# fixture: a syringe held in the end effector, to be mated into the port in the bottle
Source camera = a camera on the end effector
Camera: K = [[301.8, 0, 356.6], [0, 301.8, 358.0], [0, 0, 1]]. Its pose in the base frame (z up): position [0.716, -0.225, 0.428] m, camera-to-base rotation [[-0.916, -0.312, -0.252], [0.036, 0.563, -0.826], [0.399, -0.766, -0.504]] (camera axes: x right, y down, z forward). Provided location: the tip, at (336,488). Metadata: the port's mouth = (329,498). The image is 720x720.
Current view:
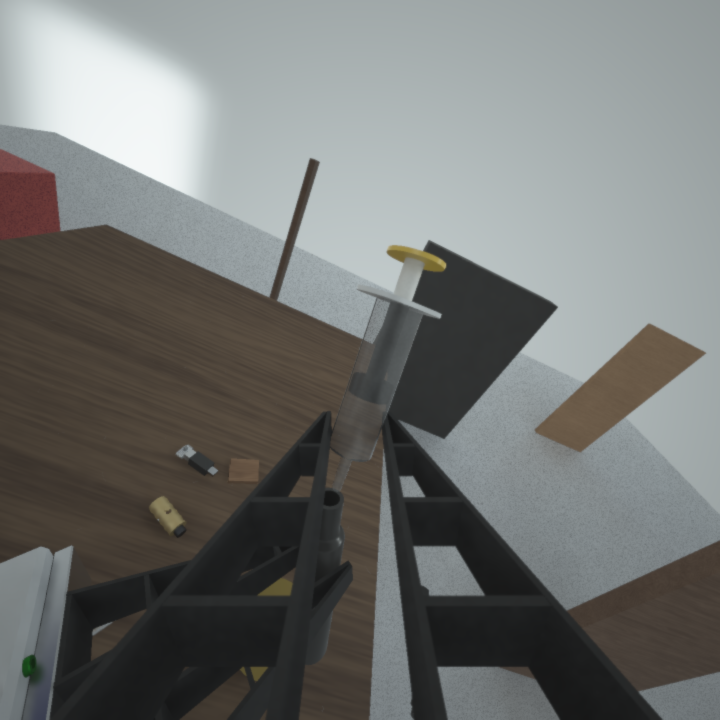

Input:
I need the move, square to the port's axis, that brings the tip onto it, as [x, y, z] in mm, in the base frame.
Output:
[1.7, -1.8, -1.0]
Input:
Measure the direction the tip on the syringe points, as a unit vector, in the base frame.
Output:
[-0.05, 0.39, -0.92]
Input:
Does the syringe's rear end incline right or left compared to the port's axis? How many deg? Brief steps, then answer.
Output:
Tip at (336,488)
50 mm back along its center line: (379,365)
If it were straight, that would be at (354,363)
The difference has a component of 25.7 px right
At about 2.92 px/mm, that's 25.7 / 2.92 = 8.8 mm
Its rear end leans asin(8.8 / 50) = 10° that way, so its tip points left
Final answer: right, 10°
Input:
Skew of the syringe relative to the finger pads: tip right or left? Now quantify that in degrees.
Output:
left, 18°
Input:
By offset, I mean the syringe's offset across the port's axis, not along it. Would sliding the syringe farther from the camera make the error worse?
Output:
No
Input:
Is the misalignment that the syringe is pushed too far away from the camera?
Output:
No
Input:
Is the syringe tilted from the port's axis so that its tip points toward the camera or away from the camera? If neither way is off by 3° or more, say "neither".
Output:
toward
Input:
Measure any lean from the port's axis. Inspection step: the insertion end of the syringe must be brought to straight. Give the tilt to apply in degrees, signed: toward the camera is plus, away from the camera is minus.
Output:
-7°
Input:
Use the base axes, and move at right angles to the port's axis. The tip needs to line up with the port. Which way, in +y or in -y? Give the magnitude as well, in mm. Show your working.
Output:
Move right ≈ -2.1 mm, along [-0.95, 0.10, 0.28]
Move away from the camera ≈ 1.7 mm, along [-0.17, -0.95, -0.26]
y: -2.1 × 0.1 + 1.7 × -0.95 = -1.8 mm
Final answer: -y, 1.8 mm
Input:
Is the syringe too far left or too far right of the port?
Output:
right
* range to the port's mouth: 13.0 cm
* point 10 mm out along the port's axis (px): (332,476)
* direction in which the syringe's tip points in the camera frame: [-0.31, 0.94, 0.16]
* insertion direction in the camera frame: [-0.14, 0.95, 0.28]
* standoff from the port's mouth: 6.2 mm
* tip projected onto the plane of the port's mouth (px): (334,502)
